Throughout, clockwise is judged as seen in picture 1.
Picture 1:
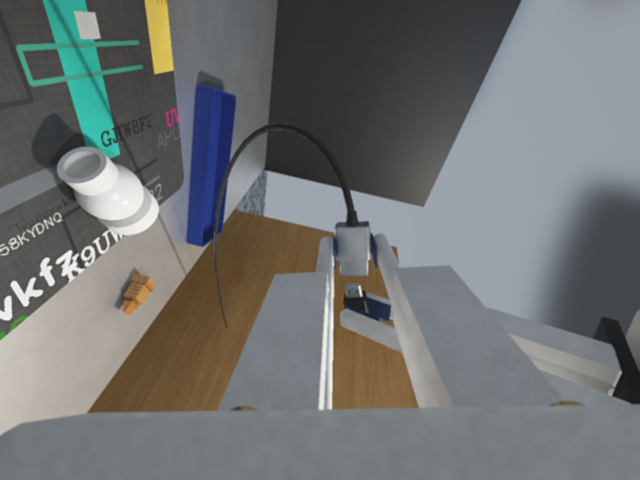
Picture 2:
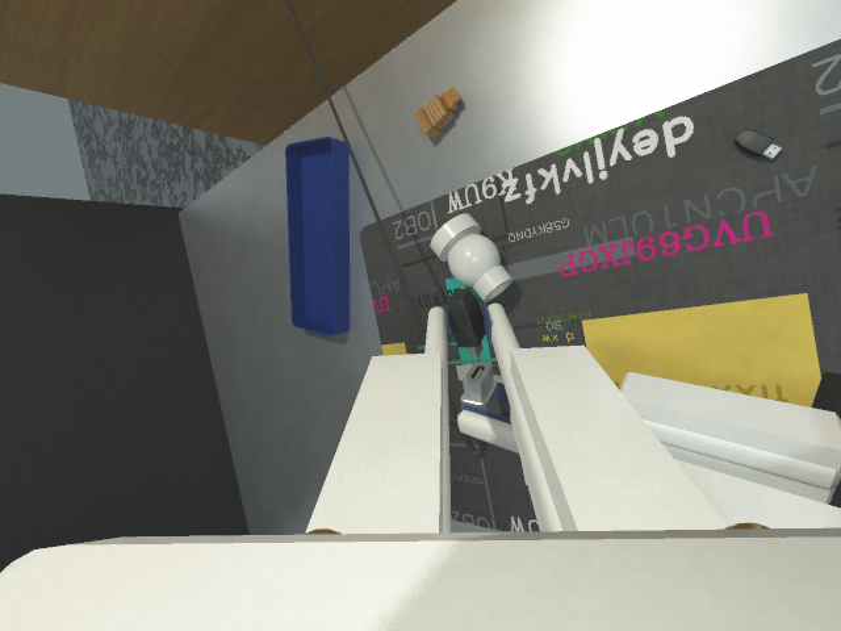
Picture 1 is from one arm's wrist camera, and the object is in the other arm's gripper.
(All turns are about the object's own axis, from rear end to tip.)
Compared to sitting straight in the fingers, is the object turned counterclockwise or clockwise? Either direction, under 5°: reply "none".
Counterclockwise

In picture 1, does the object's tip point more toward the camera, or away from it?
Toward
